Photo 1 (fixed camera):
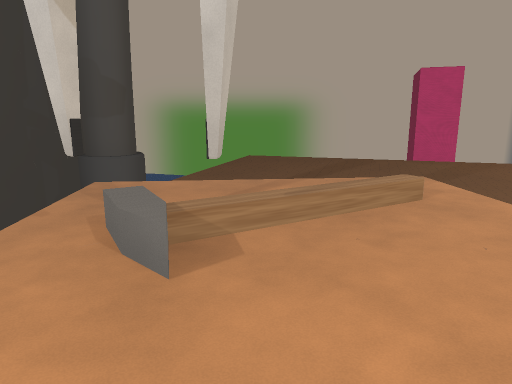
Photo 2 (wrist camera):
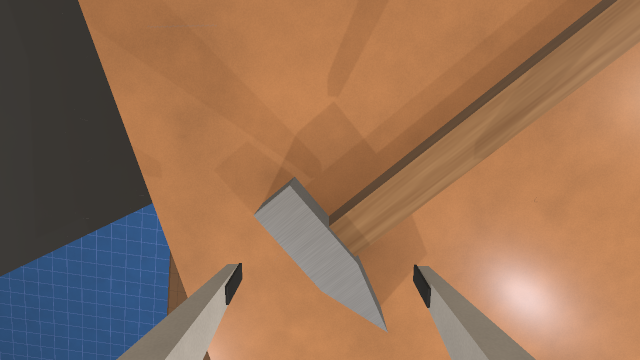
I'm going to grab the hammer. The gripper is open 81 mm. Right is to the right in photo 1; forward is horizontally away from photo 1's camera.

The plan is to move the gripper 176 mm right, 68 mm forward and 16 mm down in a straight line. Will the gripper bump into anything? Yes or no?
No
